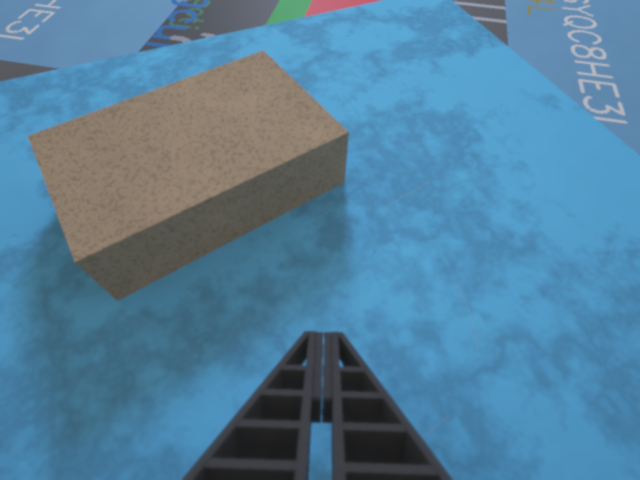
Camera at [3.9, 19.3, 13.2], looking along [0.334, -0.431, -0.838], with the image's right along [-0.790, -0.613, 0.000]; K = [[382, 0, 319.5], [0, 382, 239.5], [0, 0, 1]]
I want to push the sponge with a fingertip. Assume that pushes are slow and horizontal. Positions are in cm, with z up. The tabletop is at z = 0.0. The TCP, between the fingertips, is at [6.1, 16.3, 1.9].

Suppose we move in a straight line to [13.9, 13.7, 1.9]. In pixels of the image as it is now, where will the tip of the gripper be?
[208, 173]

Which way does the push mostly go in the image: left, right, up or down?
up

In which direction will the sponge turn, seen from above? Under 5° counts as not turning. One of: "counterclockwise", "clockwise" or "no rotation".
no rotation
